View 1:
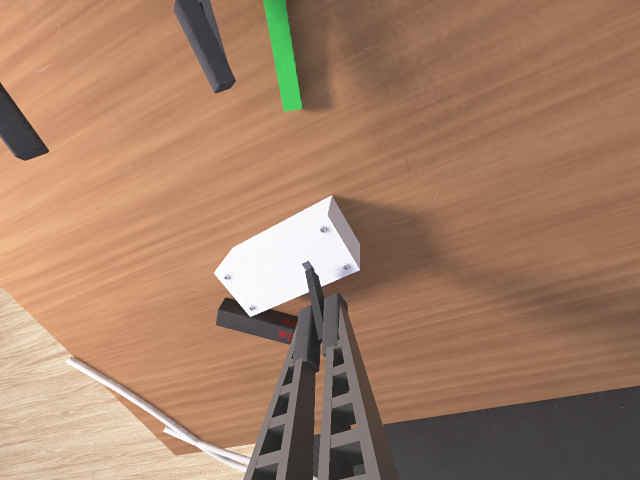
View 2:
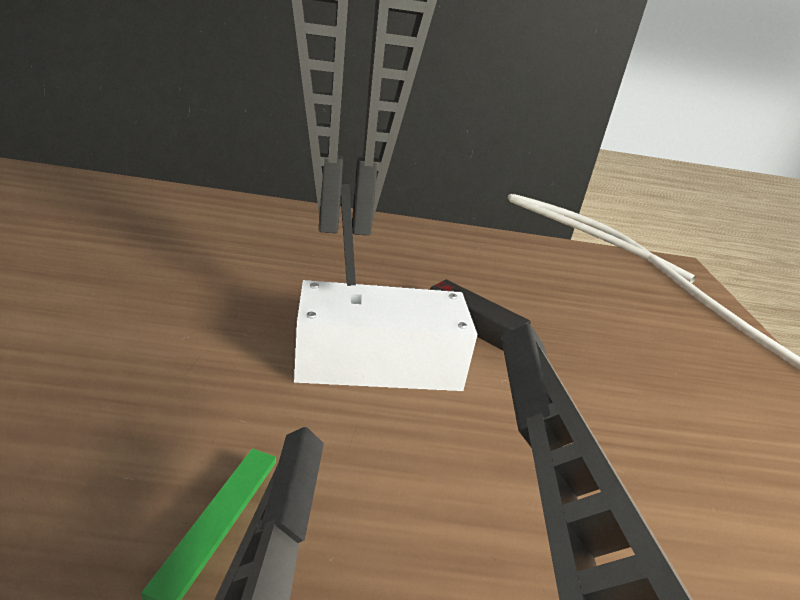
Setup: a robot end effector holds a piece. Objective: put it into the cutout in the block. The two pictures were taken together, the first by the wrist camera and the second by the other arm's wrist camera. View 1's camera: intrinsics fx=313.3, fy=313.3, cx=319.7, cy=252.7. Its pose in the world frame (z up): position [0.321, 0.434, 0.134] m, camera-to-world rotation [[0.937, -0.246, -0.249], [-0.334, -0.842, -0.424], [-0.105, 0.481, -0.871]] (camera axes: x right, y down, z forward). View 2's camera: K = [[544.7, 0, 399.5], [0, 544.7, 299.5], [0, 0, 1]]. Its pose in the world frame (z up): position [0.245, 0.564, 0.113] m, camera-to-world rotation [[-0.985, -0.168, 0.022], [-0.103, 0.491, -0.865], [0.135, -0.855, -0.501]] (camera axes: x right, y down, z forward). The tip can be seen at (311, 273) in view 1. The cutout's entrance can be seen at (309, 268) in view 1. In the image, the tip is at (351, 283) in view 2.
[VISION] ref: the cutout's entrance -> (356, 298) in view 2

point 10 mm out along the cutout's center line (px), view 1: (306, 278)
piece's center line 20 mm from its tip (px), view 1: (318, 301)
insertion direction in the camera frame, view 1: [0.11, -0.48, 0.87]
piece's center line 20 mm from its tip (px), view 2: (348, 238)
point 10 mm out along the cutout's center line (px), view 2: (358, 279)
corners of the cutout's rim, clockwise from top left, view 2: (350, 293), (361, 294), (361, 304), (350, 303)
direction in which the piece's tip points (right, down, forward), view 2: [0.04, 0.97, 0.25]
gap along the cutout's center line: 7.5 mm
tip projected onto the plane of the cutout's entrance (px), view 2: (349, 298)
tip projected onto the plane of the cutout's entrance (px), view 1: (313, 266)

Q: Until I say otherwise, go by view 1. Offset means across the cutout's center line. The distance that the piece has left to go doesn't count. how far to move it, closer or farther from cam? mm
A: farther, 2.0 mm

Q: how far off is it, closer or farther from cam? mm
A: closer, 2.0 mm

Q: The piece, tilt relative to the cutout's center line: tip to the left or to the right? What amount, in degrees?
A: 18 degrees left

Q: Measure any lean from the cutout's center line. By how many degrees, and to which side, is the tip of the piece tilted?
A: 18° to the left

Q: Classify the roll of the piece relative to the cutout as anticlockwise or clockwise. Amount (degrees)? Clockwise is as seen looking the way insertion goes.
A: 3 degrees anticlockwise

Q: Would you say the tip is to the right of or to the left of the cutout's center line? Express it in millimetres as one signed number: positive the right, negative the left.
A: 2.2

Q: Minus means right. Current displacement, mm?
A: -2.2 mm

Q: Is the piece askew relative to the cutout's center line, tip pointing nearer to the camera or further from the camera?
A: nearer
